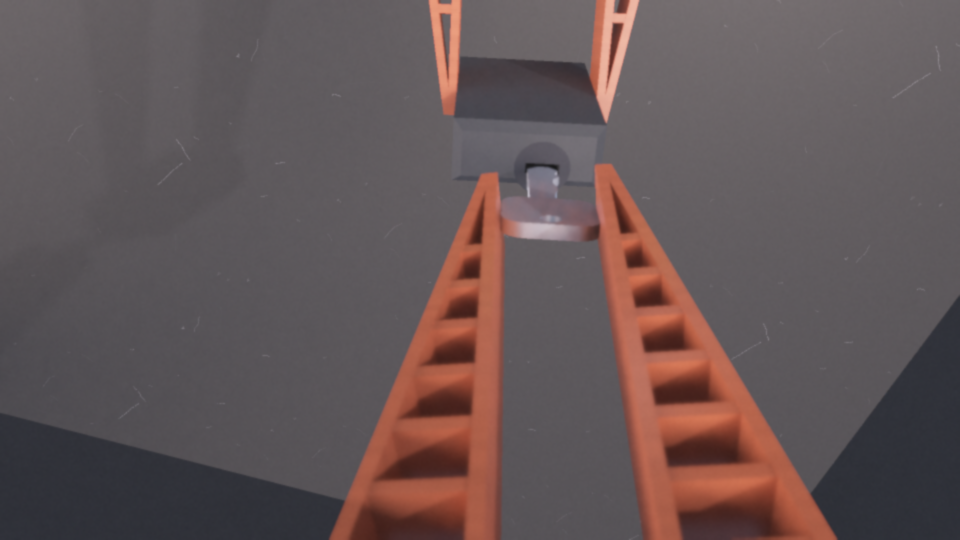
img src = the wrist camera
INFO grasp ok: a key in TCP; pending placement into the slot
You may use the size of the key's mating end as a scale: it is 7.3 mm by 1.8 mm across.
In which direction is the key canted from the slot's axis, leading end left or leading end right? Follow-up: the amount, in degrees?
0°

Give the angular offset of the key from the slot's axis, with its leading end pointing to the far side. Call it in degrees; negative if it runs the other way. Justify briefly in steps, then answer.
If it were straight, the key would be seen about 23° from end-on
It's seen about 13° from end-on
Its rear end leans 23 - 13 = 10° to the near side, so its leading end points to the far side
=> 10

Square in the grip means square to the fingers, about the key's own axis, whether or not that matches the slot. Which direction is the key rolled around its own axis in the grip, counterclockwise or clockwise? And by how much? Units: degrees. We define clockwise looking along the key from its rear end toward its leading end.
clockwise, 9°

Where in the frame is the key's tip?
(542, 171)

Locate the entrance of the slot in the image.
(542, 168)

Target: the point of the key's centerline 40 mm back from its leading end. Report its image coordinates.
(549, 219)

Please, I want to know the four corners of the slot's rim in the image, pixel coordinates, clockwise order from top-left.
(525, 162), (559, 164), (558, 174), (524, 172)

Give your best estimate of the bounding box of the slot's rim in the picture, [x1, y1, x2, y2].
[524, 162, 559, 174]

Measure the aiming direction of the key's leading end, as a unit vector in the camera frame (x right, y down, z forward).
[0.04, -0.34, 0.94]

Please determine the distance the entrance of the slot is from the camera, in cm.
19.6 cm

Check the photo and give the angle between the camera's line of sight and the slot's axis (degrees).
23°

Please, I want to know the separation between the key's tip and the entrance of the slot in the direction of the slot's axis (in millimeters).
1.7 mm

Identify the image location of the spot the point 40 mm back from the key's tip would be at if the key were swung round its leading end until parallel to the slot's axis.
(554, 254)

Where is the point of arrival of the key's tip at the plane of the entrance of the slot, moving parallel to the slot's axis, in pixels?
(542, 168)

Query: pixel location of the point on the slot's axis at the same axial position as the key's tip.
(542, 171)
